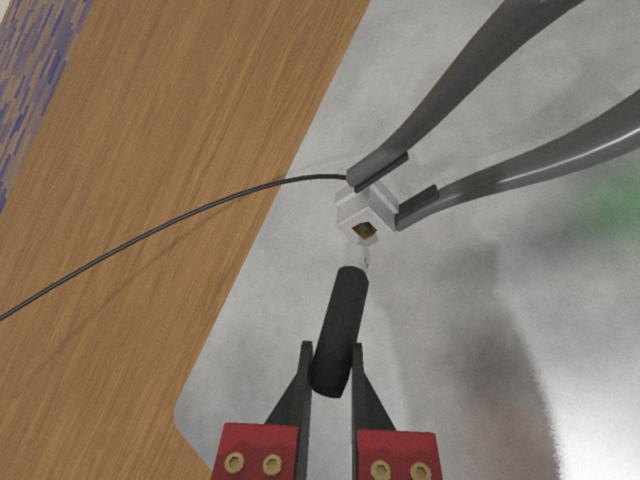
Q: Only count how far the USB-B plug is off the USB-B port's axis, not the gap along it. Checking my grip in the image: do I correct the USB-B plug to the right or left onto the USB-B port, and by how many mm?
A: Right, 2 mm

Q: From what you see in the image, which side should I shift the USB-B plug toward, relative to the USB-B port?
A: The right

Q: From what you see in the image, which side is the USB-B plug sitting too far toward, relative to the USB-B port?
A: The left

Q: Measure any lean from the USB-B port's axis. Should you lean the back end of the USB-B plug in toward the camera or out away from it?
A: toward

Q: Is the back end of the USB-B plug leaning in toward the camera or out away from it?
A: away

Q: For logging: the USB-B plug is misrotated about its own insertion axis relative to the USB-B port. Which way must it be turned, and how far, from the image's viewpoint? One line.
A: counterclockwise 24 degrees

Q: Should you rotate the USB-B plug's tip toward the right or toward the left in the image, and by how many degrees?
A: Toward the left, 8°

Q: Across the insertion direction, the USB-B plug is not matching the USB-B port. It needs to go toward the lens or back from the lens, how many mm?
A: Back from the lens, 3 mm.
